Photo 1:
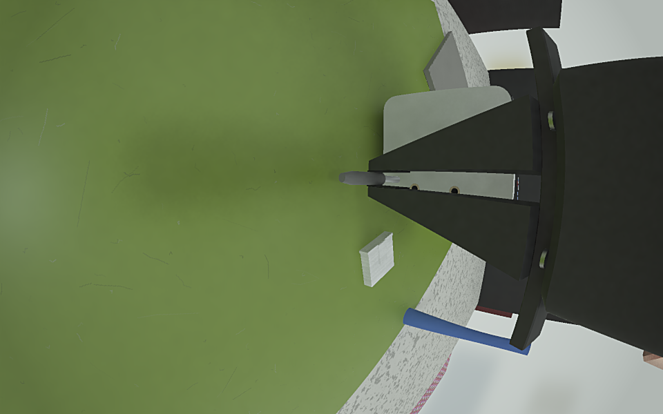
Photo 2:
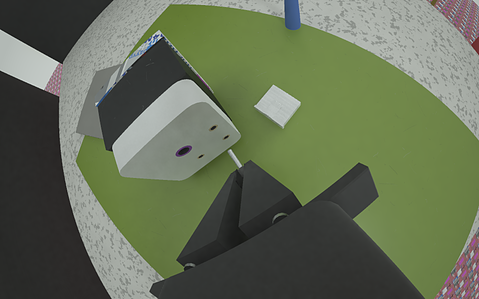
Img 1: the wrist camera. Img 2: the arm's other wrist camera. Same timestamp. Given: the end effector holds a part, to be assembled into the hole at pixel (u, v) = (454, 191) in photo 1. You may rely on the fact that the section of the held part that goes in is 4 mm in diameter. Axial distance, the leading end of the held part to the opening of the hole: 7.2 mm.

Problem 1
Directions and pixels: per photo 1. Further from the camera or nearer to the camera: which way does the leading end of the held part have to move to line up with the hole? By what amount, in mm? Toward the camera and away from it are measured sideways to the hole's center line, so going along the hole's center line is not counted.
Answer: nearer, 34.8 mm
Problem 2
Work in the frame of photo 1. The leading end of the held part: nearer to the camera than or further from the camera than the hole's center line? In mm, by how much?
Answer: further, 34.8 mm
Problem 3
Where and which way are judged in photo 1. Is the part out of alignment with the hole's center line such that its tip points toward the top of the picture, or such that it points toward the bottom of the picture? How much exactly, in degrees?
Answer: 0°
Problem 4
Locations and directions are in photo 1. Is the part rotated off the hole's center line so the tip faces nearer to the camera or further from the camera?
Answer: nearer
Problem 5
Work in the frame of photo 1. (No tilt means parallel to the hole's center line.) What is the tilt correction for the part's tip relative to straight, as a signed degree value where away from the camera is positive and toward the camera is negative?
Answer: +6°
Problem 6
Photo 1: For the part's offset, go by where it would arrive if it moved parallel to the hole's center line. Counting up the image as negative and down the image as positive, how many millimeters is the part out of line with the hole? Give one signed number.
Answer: -7.0 mm
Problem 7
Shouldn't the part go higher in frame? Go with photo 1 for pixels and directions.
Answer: No
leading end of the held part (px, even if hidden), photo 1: [398, 179]
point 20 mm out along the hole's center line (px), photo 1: [444, 192]
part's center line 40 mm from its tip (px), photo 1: [354, 178]
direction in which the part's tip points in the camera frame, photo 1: [0.75, -0.06, 0.66]
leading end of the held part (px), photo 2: [229, 150]
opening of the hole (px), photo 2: [213, 127]
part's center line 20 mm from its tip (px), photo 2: [242, 170]
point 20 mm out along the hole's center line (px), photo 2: [228, 151]
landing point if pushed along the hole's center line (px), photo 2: [224, 143]
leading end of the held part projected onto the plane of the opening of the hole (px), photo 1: [403, 179]
